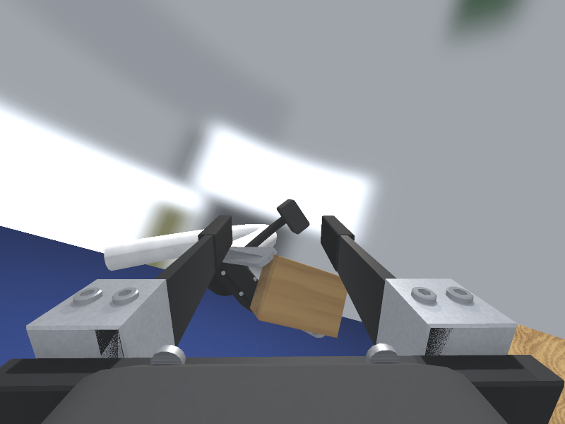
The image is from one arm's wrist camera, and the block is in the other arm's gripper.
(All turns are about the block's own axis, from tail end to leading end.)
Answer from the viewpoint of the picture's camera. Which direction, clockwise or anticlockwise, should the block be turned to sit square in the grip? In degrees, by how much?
31° clockwise
